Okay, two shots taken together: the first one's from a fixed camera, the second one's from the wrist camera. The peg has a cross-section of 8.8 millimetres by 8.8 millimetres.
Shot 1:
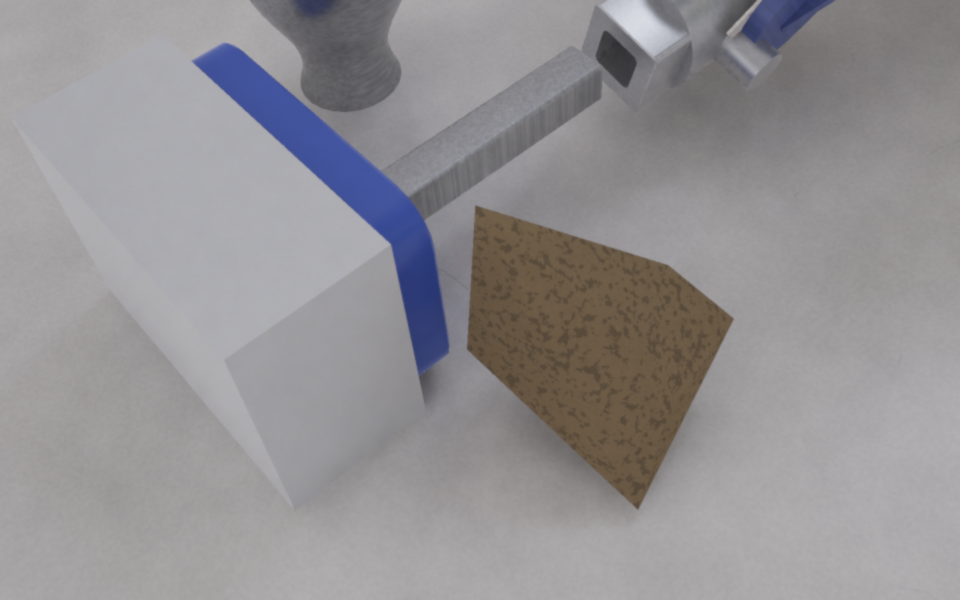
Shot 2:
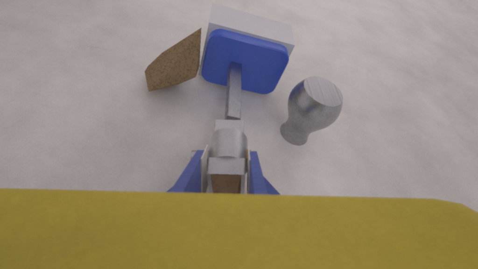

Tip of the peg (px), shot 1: (585, 72)
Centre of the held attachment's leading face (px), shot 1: (615, 59)
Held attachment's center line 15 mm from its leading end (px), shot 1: (669, 22)
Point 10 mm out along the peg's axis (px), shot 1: (622, 47)
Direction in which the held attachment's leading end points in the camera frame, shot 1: [-0.76, 0.56, -0.34]
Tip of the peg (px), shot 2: (232, 121)
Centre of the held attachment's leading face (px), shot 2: (229, 128)
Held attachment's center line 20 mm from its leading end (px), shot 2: (227, 156)
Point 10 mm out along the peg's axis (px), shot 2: (231, 134)
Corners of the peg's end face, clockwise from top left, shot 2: (227, 115), (241, 118), (237, 127), (223, 124)
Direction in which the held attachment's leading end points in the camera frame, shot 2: [0.02, -0.77, 0.64]
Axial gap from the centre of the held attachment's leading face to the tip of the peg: 7 mm
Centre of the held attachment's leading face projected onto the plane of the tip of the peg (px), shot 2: (229, 120)
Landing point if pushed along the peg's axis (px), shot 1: (591, 76)
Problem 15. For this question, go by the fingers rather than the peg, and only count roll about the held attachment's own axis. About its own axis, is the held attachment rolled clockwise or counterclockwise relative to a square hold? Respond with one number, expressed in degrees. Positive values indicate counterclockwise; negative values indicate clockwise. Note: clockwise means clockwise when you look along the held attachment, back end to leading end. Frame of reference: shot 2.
0
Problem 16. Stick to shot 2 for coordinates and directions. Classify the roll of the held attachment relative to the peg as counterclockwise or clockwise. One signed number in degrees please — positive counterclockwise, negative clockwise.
15
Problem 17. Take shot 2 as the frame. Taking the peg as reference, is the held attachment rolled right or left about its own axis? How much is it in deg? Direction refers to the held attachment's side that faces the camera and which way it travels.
15 degrees left
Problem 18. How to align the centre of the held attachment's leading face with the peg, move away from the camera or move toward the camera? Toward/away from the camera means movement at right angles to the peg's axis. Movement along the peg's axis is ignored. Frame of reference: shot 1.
Away
